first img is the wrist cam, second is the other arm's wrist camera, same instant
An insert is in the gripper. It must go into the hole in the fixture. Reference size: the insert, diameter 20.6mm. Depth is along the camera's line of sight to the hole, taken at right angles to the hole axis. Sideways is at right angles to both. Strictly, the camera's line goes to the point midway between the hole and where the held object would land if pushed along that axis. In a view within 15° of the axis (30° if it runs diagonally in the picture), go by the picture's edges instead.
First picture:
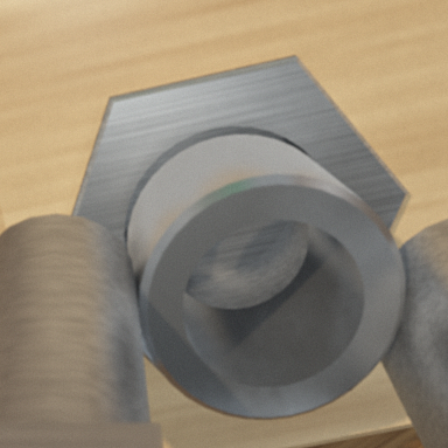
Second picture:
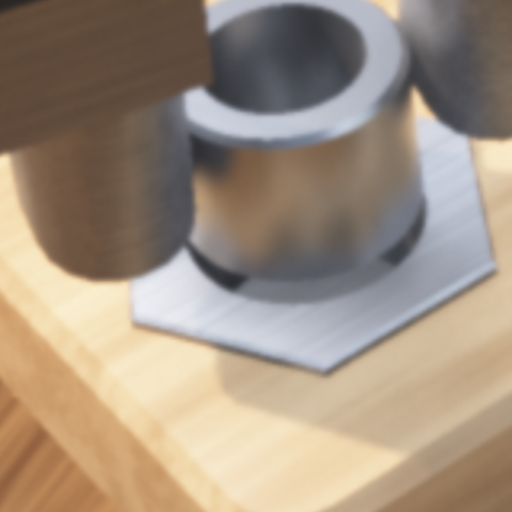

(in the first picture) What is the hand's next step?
It's lined up and straight, so slide it straight in.
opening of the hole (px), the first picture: x=230, y=231
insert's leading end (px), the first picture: x=235, y=241
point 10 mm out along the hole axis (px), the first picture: x=251, y=268
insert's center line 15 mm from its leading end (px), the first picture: x=272, y=305
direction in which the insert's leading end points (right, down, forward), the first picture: [0.00, -0.30, 0.95]
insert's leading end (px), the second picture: x=302, y=194
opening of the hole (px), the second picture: x=305, y=216
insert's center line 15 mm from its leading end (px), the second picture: x=281, y=59
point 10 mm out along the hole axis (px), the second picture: x=291, y=129
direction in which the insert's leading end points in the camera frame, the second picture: [0.05, 0.74, 0.67]
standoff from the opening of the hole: 0.3 cm
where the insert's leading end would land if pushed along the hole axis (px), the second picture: x=305, y=217
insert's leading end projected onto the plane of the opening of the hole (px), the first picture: x=230, y=232
